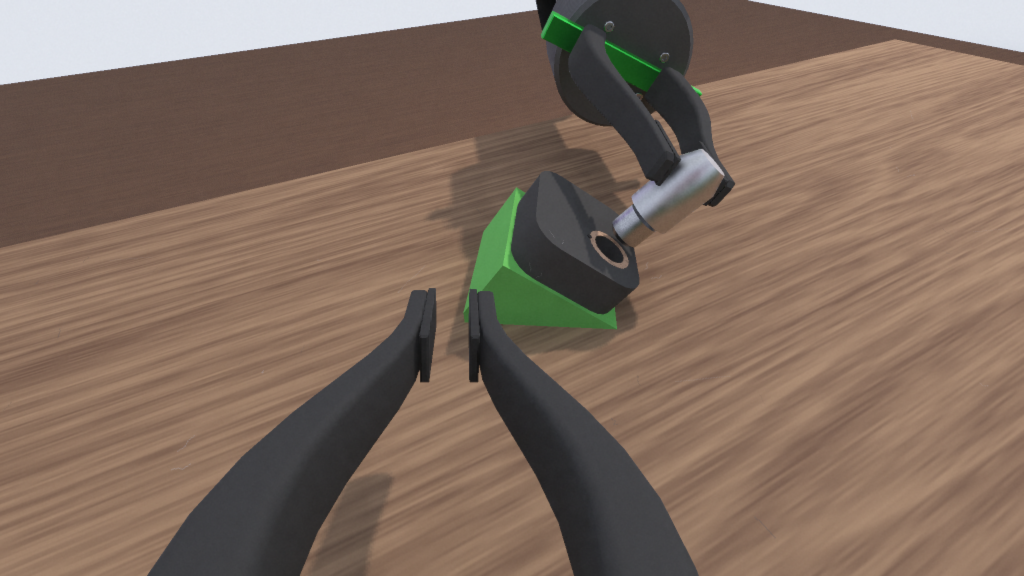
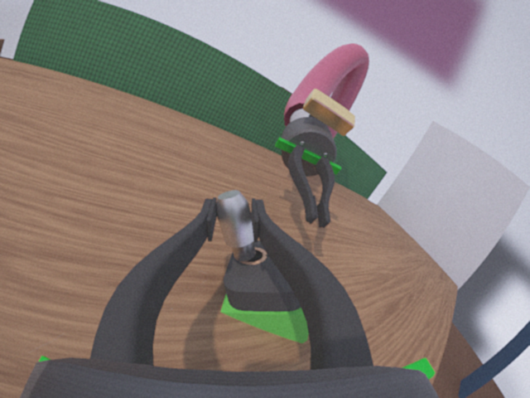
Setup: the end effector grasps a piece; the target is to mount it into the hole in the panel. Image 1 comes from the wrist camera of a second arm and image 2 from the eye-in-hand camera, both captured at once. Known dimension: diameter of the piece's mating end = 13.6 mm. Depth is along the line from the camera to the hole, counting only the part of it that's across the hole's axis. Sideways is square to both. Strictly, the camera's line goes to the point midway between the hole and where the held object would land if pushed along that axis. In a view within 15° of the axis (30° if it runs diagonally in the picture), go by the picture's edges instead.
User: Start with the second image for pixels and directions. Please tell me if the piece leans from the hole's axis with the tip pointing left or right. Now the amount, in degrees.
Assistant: right, 7°
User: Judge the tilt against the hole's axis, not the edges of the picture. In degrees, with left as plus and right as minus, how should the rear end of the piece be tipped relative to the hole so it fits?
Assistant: -7°
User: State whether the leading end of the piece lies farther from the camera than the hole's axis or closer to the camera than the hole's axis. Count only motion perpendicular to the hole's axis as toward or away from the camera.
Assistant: closer
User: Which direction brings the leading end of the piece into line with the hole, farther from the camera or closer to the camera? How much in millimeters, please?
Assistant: farther, 6 mm
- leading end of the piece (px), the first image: (620, 236)
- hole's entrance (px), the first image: (609, 249)
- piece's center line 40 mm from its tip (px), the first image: (707, 166)
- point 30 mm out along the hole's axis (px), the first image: (665, 193)
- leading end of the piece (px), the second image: (245, 256)
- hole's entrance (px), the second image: (252, 255)
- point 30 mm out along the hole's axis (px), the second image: (248, 214)
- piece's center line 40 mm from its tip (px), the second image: (229, 198)
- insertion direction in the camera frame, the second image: [0.06, 0.93, 0.37]
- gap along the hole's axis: 4 mm
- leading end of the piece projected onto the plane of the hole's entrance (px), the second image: (246, 261)
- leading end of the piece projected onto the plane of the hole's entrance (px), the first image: (614, 243)
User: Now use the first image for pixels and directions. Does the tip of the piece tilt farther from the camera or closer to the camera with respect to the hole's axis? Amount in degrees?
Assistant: closer, 4°
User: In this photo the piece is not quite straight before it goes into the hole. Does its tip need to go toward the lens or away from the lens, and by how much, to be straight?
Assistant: Away from the lens, 4°
